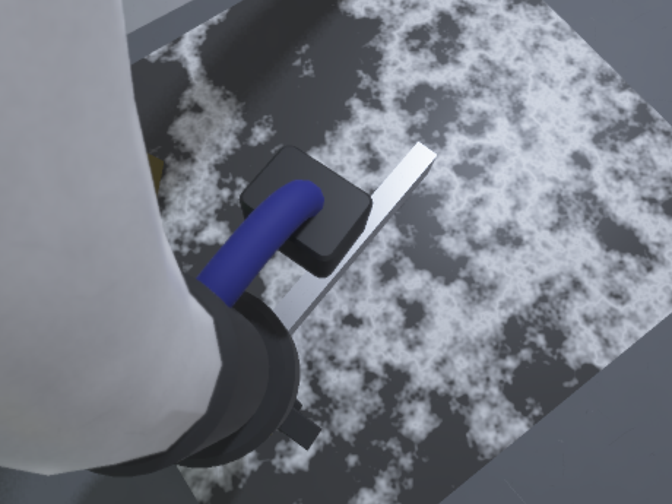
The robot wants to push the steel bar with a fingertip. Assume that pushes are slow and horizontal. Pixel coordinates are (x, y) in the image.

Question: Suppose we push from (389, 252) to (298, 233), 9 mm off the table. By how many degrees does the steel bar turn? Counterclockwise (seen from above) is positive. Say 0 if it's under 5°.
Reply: 25
